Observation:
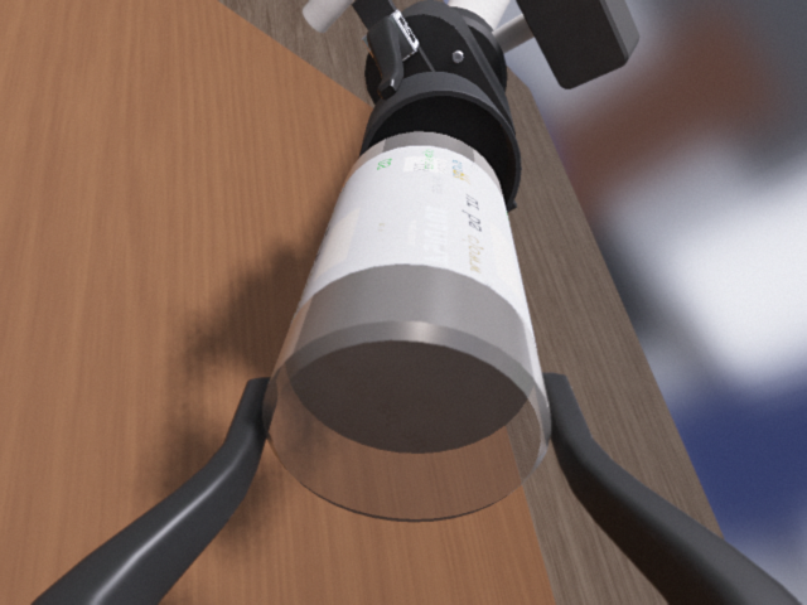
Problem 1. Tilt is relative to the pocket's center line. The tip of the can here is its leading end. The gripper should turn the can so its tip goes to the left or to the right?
So the tip goes to the left.
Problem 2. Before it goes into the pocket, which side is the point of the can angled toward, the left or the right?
It's angled toward the right.
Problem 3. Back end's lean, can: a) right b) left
b
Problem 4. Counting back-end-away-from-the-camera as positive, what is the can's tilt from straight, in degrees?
4 degrees
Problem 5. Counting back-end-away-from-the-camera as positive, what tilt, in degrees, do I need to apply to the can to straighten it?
-4 degrees
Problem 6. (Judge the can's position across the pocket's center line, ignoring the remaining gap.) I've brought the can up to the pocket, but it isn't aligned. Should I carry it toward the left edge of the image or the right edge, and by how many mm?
The right edge, 8 mm
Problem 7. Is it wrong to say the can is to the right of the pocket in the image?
Yes
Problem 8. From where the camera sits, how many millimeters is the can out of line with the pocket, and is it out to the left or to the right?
8 mm, to the left
